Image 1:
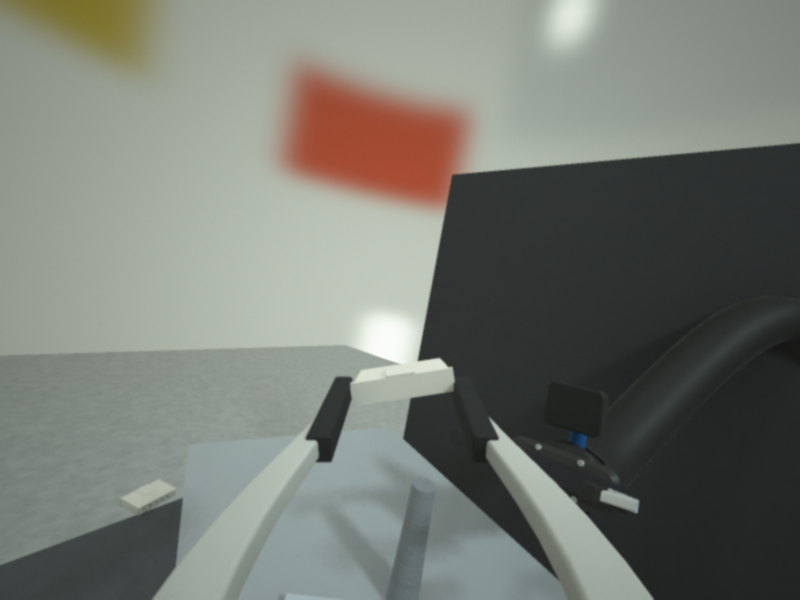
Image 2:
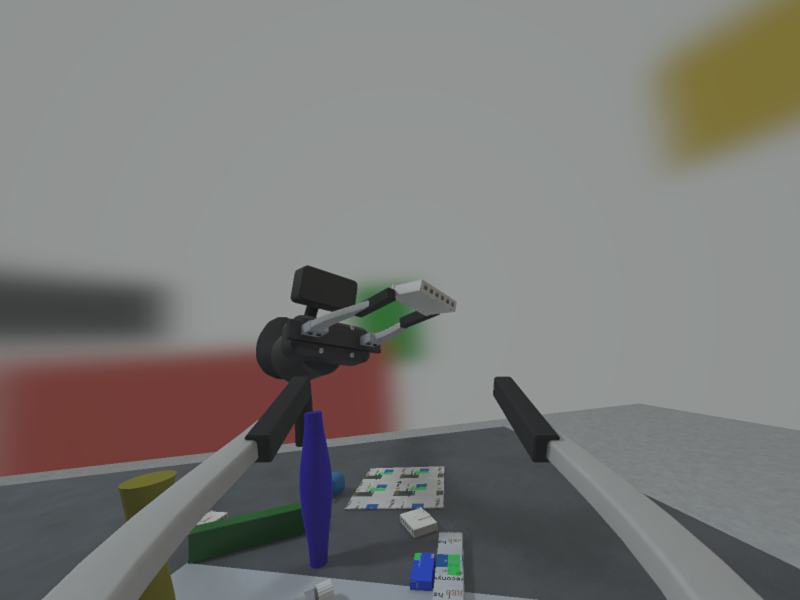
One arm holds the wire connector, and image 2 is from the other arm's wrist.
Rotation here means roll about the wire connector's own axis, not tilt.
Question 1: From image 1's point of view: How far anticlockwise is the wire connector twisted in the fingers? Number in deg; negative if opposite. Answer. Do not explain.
9

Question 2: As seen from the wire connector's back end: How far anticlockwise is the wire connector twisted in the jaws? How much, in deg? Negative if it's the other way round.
9

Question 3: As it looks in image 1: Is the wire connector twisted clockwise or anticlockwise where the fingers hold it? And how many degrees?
9 degrees anticlockwise
